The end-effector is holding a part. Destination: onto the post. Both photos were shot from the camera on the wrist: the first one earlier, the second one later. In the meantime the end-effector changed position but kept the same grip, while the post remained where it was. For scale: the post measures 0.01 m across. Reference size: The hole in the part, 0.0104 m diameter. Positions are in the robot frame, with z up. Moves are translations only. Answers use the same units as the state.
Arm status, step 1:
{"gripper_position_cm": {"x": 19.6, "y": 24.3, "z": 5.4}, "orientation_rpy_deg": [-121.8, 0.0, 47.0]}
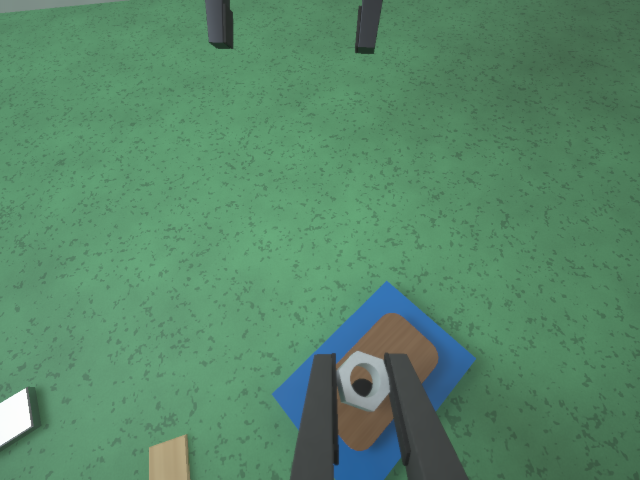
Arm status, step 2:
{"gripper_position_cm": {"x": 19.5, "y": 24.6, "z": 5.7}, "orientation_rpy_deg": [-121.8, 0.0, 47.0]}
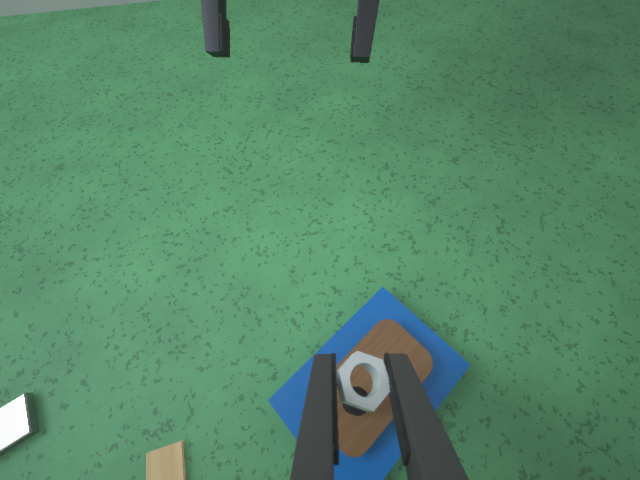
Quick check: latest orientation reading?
[-121.8, 0.0, 47.0]

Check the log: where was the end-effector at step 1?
{"x": 19.6, "y": 24.3, "z": 5.4}

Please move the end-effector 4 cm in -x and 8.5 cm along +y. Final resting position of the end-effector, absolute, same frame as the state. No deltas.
{"x": 15.5, "y": 33.1, "z": 5.7}
